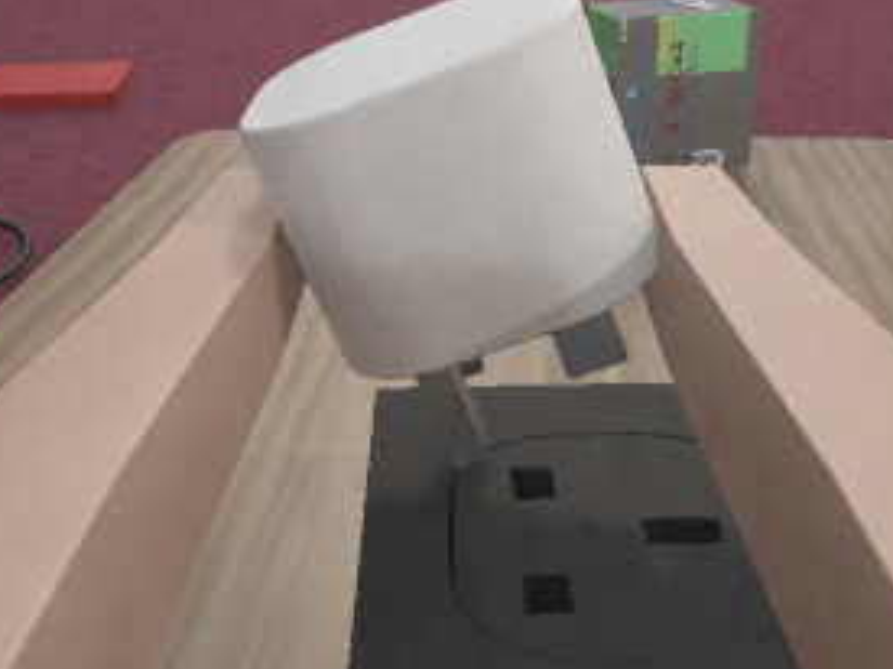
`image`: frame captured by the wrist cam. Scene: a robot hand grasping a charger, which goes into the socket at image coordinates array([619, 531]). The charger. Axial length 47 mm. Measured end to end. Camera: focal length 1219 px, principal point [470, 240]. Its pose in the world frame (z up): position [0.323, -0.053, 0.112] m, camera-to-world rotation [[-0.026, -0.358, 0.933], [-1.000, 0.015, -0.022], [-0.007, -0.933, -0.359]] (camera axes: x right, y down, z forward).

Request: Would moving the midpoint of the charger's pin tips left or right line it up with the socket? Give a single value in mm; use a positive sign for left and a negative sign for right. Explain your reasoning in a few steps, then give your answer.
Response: Tip at [542, 383], socket at [619, 531]
Gap along the axis ≈ 11.1 mm
Pushed straight in, it lands at [541, 459]
Its miss has a component of 80.7 px left
Scale that way ≈ 8.09 px/mm
Offset = 80.7 / 8.09 = 10.0 mm
So: -10.0

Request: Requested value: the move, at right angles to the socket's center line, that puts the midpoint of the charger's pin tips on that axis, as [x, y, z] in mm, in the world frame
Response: [-16.4, -8.0, 0.0]

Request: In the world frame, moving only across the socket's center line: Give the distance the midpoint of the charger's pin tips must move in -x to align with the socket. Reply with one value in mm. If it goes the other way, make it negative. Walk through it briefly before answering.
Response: Move right ≈ 10.0 mm, along [-0.12, -0.99, 0.00]
Move away from the camera ≈ -15.3 mm, along [0.99, -0.12, 0.00]
x: 10.0 × -0.12 + -15.3 × 0.99 = -16.3 mm
So: 16.3

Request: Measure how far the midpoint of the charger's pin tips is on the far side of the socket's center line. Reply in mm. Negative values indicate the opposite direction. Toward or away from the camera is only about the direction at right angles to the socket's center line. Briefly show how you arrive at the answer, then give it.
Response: Tip at [542, 383], socket at [619, 531]
Gap along the axis ≈ 11.1 mm
Pushed straight in, it lands at [541, 459]
Its miss has a component of 67.9 px away from the camera
Scale that way ≈ 4.43 px/mm
Offset = 67.9 / 4.43 = 15.3 mm
So: 15.3

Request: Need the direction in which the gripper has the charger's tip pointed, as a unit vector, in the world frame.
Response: [0.01, -0.35, -0.94]

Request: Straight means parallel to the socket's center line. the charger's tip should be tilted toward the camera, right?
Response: yes

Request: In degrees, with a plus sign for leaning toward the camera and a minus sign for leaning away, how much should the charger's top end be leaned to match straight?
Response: -3°

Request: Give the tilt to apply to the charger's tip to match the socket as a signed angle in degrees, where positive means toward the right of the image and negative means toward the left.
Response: -20°

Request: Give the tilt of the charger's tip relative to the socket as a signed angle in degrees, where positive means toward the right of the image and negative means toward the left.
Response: +20°
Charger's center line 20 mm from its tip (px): [487, 247]
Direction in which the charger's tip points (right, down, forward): [0.35, 0.87, 0.35]
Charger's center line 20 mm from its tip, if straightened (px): [544, 236]
